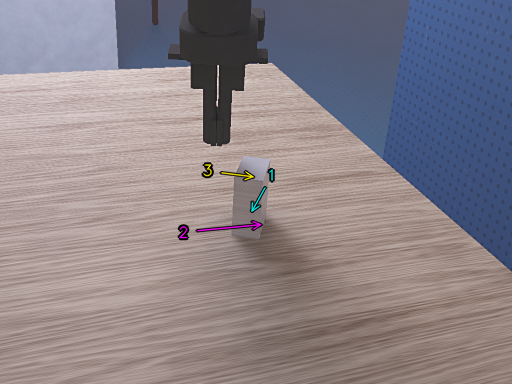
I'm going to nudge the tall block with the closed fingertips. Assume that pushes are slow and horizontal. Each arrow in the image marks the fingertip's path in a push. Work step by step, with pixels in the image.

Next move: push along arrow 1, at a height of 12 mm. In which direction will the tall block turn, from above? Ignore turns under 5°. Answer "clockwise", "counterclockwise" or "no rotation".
Center of mass: (251, 197)
Path: (265, 187) to (252, 211)
The line of the push goes through the center of mass.
That leaves almost no lever to turn it.
Answer: no rotation
